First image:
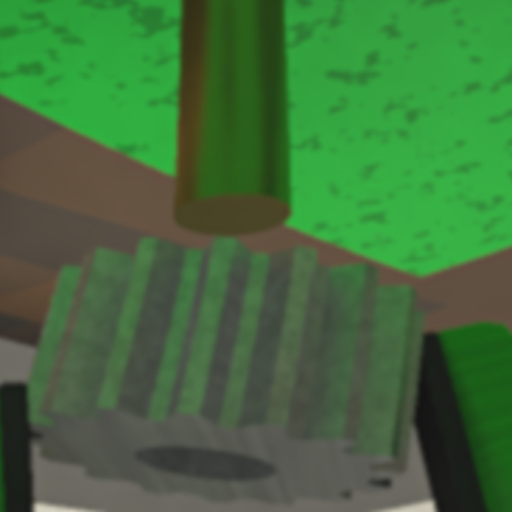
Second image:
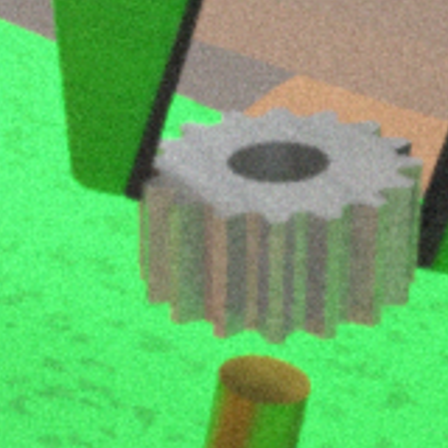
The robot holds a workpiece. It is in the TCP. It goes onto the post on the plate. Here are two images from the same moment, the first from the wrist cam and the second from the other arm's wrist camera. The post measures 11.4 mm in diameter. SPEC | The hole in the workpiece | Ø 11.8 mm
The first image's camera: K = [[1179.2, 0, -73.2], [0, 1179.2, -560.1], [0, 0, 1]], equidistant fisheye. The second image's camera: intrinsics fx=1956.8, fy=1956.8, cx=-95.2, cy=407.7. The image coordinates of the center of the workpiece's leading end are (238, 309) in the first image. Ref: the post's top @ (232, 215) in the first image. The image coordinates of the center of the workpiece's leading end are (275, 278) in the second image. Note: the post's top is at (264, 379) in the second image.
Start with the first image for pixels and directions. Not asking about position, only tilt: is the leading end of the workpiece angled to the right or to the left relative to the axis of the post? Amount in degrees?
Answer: Right, 8.3°
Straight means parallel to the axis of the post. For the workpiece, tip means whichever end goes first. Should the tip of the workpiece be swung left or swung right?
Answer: It should be swung left.
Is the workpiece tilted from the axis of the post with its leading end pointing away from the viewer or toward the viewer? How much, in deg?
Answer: Away, 3.5°
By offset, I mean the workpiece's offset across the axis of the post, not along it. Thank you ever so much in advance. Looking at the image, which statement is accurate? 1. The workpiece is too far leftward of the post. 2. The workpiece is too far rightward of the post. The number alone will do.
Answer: 2
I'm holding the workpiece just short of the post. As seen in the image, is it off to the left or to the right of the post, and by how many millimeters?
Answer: To the right, 0.8 mm
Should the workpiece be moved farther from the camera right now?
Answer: Yes
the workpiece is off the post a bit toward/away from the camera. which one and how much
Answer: toward, 4.7 mm
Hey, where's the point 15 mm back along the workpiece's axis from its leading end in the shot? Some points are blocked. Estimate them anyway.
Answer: (206, 461)
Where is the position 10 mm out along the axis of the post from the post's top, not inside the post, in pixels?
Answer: (230, 309)
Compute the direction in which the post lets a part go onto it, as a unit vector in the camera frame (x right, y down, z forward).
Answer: [0.15, -0.51, 0.85]
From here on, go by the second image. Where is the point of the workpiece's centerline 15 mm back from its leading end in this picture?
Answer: (278, 163)
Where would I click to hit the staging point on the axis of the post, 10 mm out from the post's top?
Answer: (279, 308)
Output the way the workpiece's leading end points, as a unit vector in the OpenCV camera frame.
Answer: [0.08, 0.85, 0.51]
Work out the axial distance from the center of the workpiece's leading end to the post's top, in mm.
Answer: 11.5 mm
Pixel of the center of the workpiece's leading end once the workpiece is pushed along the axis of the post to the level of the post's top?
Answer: (259, 358)
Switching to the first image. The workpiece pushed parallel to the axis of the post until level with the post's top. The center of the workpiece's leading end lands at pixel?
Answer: (240, 197)
